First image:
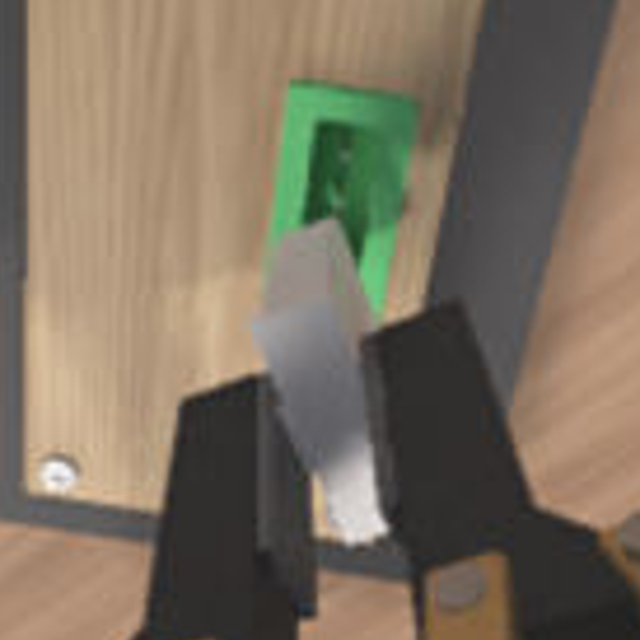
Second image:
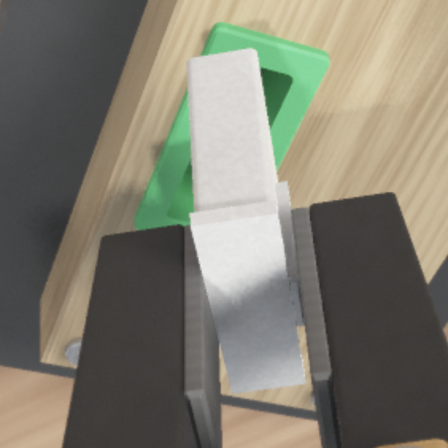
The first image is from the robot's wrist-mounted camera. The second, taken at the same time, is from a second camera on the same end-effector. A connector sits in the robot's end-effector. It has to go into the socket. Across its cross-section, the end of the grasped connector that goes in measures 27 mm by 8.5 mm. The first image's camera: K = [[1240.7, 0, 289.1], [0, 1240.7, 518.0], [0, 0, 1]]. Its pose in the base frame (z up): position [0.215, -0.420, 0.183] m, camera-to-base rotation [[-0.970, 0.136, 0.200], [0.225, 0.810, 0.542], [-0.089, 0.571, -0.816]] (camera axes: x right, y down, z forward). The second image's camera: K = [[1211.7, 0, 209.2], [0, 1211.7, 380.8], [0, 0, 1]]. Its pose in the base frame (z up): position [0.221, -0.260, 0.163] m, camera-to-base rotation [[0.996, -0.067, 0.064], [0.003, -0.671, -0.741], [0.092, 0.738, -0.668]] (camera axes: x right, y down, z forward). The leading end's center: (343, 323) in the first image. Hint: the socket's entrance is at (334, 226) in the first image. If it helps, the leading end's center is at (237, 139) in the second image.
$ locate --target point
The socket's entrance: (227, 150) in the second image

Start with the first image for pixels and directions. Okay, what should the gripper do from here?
Swing the connector's back end 4° further from the camera, pivoting on its leading end. Roll it 30° clockwise, as seen from its back end. Move the connector 2.9 mm to the left and 8.7 mm nearer to the camera. Then guide it straight in.
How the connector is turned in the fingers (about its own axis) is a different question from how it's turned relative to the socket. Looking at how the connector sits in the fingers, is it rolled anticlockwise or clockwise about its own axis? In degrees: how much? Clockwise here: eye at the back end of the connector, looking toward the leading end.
0°
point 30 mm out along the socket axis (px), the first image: (318, 329)
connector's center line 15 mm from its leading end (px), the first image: (341, 371)
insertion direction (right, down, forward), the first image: [0.09, -0.57, 0.82]
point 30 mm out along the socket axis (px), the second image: (252, 301)
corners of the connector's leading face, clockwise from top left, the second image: (185, 57), (255, 45), (282, 211), (220, 220)
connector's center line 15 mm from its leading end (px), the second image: (244, 221)
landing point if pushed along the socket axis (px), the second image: (229, 93)
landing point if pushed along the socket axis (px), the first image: (347, 290)
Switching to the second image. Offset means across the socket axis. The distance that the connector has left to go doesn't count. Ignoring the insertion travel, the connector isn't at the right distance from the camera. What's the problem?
It's too close to the camera.
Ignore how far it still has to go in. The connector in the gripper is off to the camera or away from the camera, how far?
To the camera, 9.0 mm.
